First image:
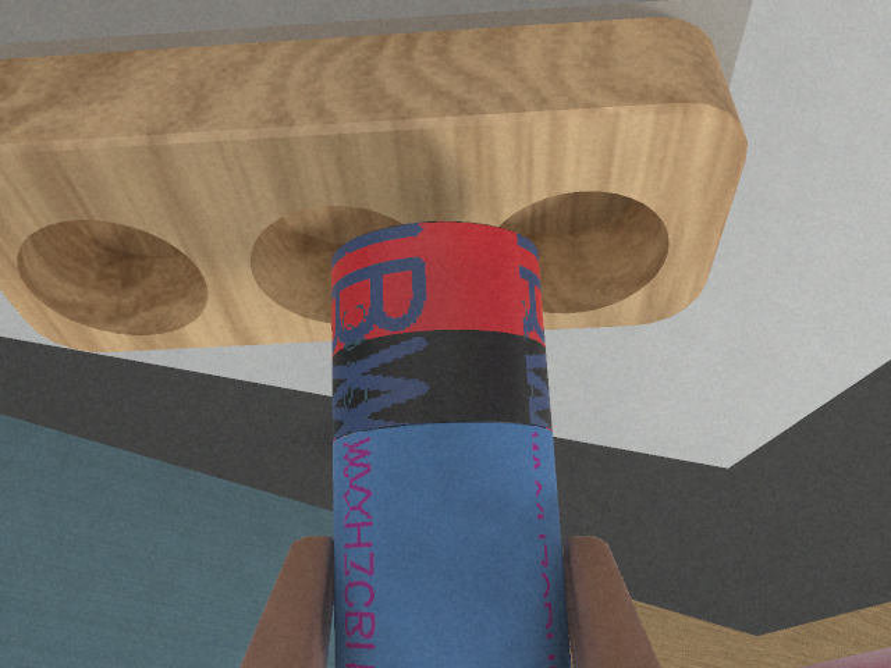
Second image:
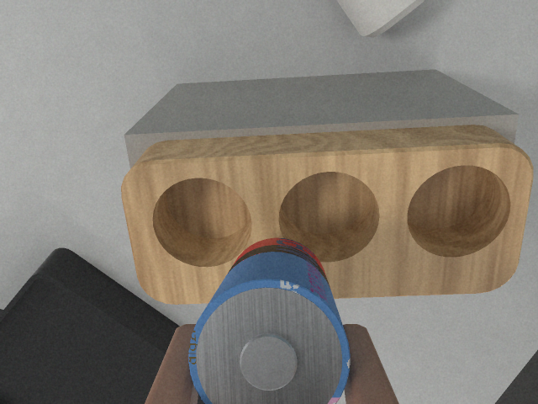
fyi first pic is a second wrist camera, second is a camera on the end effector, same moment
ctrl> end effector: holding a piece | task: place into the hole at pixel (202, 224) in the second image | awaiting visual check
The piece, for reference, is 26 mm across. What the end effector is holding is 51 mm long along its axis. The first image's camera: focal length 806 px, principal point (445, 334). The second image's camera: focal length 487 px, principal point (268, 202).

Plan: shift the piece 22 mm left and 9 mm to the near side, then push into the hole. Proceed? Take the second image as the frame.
Not yet. Tilt the piece's back end 5° right and 20° to the far side, pivoting on its tip. Then make that move, and push it straight in.
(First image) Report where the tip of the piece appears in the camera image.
(434, 259)
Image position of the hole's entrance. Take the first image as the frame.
(575, 258)
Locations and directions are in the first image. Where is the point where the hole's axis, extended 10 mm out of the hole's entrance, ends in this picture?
(583, 312)
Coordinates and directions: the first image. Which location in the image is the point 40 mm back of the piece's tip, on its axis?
(449, 591)
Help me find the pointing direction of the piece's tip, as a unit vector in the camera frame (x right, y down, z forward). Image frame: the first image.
[-0.05, -0.96, 0.26]
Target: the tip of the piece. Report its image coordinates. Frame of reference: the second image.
(277, 286)
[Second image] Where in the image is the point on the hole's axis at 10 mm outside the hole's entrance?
(196, 242)
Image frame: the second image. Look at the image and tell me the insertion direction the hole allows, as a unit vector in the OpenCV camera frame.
[0.02, -0.41, 0.91]
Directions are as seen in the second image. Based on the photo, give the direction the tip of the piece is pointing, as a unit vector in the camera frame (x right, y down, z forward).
[0.05, -0.06, 1.00]
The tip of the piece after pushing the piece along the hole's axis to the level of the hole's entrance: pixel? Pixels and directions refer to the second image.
(277, 265)
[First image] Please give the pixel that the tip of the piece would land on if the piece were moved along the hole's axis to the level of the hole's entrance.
(433, 198)
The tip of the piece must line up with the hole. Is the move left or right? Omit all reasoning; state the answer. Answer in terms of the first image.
right
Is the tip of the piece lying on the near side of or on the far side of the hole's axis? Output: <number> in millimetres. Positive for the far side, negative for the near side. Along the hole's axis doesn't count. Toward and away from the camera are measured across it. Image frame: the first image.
-15
